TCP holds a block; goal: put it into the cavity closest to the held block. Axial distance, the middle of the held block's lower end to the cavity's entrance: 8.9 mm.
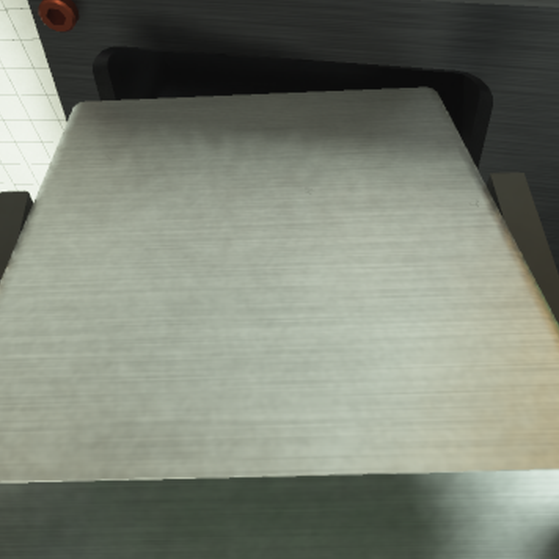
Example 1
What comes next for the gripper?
Swing the block's tail end 9° to the left and 17° further from the camera, pivoting on its leading end. Shift the block 3.3 mm to the right. Then slide it straight in.
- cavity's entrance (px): [283, 127]
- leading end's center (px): [255, 153]
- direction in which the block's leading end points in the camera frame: [0.01, -0.54, 0.84]
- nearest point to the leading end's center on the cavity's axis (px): [273, 162]
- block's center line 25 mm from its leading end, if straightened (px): [221, 273]
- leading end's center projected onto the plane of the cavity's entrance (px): [265, 117]
